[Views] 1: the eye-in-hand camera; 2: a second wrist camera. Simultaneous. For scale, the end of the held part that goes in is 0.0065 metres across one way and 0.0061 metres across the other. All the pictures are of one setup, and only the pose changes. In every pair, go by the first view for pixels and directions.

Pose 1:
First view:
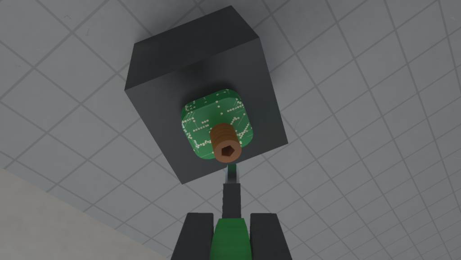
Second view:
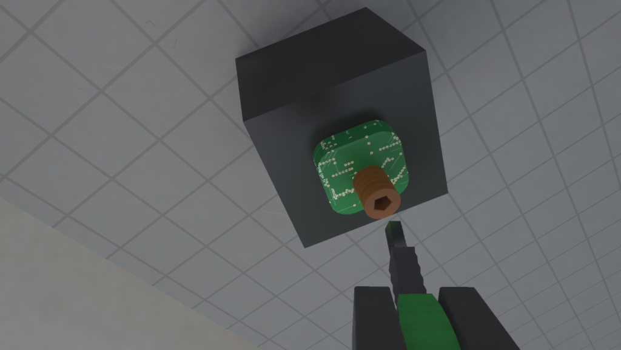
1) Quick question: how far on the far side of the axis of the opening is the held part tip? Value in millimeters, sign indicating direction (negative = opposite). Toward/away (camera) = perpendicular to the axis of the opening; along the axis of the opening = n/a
0.1

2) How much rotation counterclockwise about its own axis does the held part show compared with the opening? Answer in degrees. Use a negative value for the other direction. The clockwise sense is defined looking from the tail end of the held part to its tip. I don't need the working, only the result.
-16

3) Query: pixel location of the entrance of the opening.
(227, 151)

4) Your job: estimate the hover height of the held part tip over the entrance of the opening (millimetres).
12.6 mm

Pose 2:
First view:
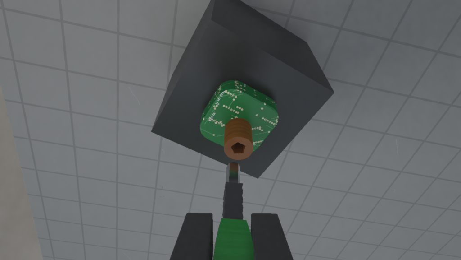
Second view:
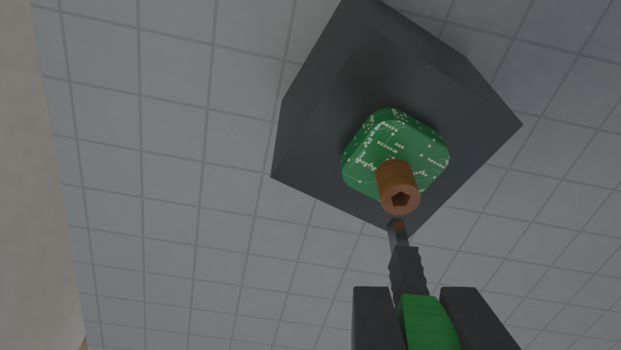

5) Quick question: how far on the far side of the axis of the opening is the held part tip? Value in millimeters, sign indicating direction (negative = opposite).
4.1

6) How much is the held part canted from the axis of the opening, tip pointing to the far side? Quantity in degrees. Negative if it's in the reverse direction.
-2

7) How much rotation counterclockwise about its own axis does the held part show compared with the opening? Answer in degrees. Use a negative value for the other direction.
24

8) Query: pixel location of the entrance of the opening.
(238, 148)

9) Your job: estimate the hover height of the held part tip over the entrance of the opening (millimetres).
7.8 mm

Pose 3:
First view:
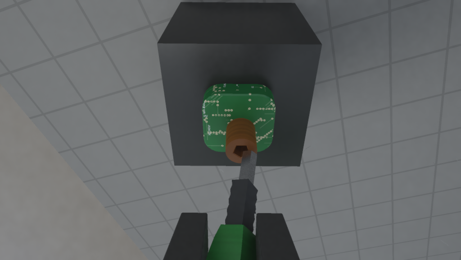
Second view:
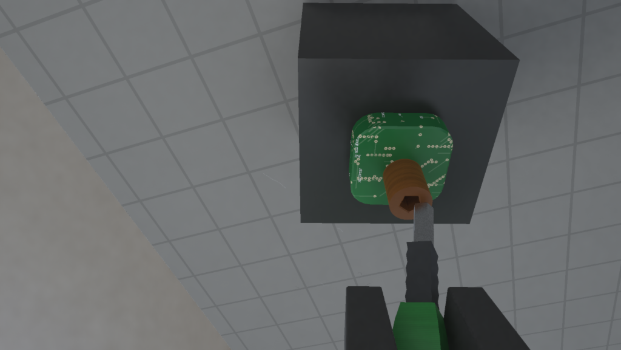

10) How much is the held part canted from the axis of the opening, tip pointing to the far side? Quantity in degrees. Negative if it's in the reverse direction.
-19

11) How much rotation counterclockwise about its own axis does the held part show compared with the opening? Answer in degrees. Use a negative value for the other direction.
23

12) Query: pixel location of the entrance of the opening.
(241, 151)

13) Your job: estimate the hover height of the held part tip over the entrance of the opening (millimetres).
1.6 mm
